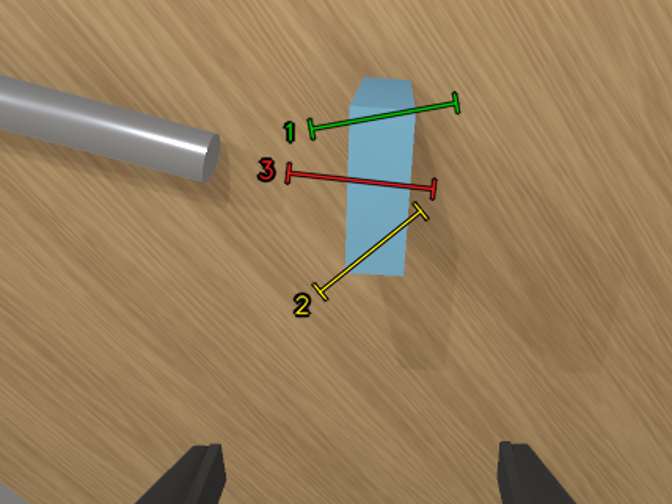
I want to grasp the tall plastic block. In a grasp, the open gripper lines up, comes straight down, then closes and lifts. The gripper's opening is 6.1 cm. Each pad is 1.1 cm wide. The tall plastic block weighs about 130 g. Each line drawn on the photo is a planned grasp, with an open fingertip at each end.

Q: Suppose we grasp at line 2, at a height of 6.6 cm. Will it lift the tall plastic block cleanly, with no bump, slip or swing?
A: No.
